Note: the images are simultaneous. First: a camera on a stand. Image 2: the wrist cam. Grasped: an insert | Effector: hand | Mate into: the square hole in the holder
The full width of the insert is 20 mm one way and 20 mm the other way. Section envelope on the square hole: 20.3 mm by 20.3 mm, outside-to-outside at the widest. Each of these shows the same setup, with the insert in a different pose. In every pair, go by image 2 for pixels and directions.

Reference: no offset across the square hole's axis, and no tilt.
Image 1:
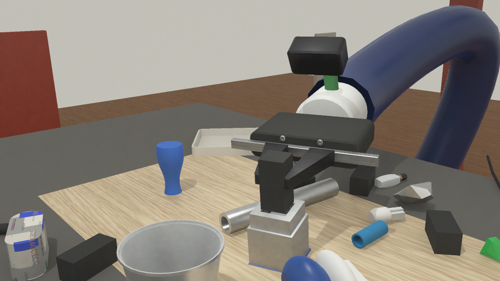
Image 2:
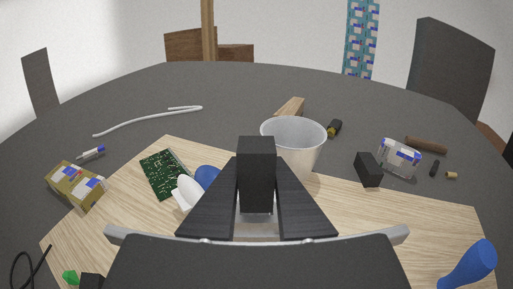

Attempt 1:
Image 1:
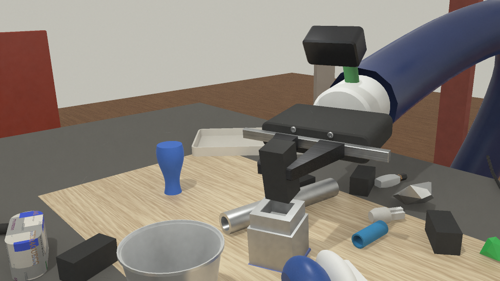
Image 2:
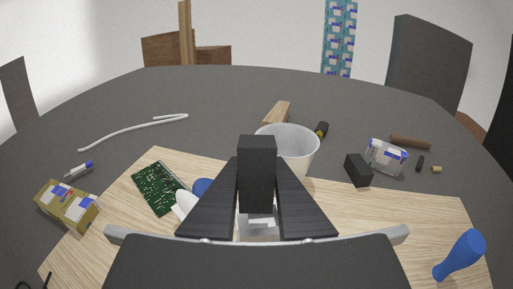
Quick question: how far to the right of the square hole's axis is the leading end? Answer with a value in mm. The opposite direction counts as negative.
-5
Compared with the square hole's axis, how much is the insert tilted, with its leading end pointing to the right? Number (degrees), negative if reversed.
-1
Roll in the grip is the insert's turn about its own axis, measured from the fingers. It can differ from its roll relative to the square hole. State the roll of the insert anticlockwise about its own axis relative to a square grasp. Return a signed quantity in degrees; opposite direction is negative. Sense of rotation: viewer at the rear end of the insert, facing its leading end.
0
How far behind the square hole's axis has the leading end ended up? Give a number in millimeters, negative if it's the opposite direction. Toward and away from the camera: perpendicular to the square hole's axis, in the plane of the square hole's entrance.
-1
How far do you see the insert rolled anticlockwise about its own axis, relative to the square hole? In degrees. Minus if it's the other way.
-7
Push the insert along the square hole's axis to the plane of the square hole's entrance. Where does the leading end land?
(255, 216)

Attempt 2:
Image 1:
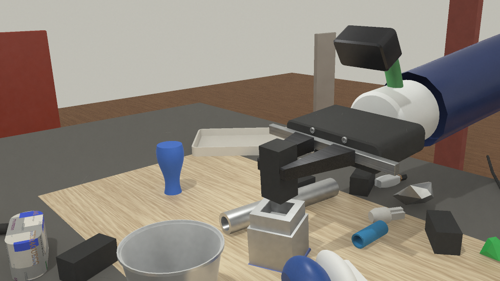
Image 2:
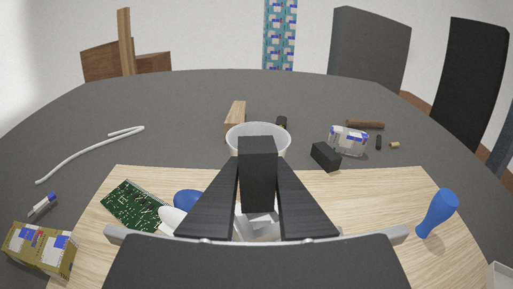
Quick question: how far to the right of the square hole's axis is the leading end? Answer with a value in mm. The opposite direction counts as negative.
-4
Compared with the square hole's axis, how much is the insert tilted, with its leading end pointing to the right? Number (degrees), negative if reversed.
0
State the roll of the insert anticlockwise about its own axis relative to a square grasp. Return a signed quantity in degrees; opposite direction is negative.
4
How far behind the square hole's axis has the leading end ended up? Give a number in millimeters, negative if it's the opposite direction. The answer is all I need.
1
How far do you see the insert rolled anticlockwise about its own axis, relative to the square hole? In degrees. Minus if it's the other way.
-20
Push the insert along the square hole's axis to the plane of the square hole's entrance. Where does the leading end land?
(256, 213)

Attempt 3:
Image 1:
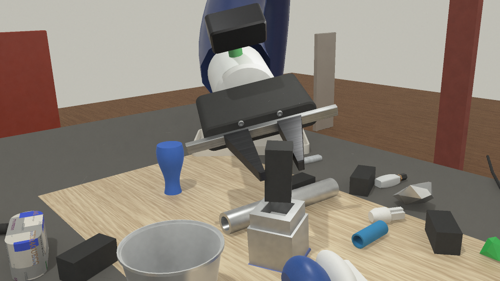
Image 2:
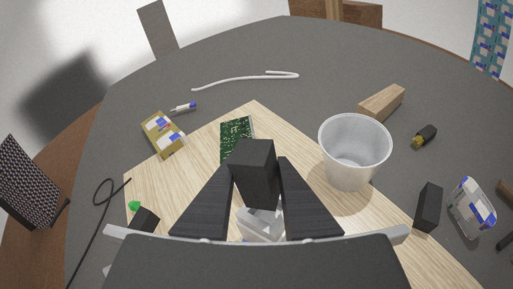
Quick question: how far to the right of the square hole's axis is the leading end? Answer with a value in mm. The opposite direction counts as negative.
0
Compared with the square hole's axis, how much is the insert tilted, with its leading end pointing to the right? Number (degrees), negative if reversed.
3
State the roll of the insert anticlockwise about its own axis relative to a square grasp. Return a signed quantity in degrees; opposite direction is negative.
-16
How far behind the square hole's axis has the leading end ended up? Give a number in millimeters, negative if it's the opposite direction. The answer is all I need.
2
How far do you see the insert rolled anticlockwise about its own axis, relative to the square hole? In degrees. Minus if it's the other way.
19
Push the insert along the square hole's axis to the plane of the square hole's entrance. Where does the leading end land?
(266, 205)
